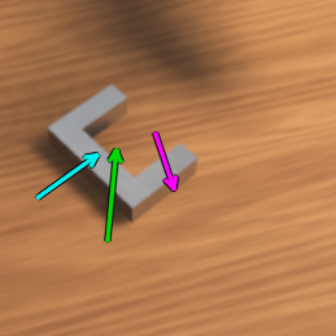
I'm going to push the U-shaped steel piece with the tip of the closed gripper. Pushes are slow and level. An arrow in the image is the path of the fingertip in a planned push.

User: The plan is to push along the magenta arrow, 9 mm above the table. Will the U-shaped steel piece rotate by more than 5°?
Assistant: Yes
